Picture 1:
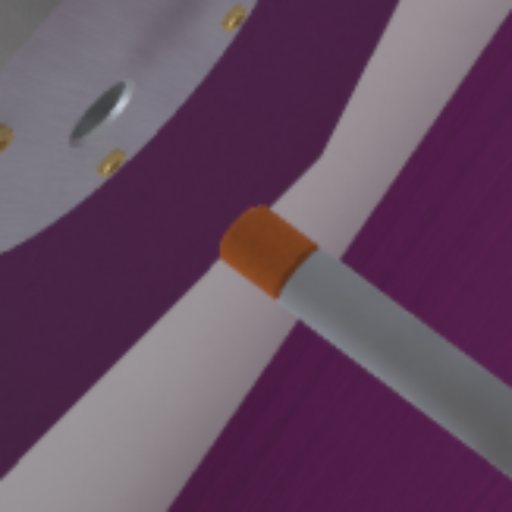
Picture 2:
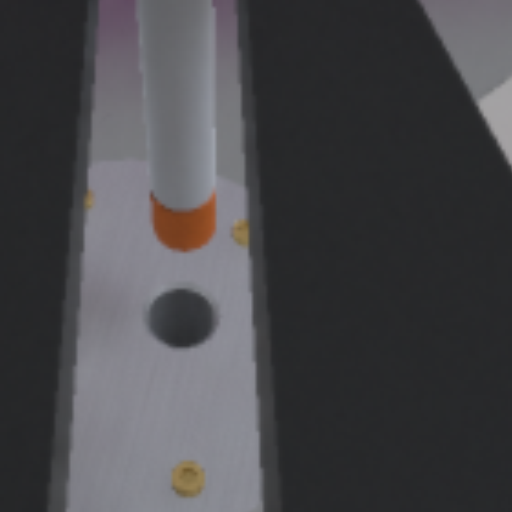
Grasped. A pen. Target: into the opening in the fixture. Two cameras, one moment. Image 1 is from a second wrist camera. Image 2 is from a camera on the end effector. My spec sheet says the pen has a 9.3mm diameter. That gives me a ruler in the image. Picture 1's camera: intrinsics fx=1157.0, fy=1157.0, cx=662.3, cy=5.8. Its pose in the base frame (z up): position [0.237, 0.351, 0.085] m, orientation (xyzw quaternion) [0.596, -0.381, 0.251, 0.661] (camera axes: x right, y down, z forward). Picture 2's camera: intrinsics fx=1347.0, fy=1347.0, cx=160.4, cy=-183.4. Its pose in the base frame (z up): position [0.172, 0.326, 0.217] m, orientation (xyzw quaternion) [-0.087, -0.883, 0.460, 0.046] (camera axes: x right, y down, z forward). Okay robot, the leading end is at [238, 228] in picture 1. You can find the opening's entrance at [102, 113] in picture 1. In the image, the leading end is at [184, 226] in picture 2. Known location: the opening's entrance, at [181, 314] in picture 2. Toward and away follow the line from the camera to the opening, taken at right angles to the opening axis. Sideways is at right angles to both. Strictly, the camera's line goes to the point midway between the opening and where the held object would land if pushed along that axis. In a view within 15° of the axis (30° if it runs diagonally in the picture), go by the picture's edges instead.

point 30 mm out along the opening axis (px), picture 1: [268, 236]
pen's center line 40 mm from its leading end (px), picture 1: [463, 397]
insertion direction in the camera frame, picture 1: [-0.80, -0.60, 0.00]
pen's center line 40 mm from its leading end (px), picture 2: [177, 51]
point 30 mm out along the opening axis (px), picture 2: [183, 190]
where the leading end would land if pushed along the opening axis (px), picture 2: [182, 335]
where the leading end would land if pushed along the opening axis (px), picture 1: [88, 117]
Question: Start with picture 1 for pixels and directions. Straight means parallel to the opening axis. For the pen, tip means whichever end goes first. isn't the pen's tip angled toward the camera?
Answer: no
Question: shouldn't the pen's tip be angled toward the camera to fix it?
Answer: yes
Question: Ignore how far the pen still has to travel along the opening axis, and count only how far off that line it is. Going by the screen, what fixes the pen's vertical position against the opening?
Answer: Bring it higher
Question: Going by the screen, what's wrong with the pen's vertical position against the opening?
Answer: It's low
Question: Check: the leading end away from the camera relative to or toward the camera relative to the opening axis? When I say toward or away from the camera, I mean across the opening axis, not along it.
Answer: toward
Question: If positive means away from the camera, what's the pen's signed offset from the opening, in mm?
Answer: -3.5 mm
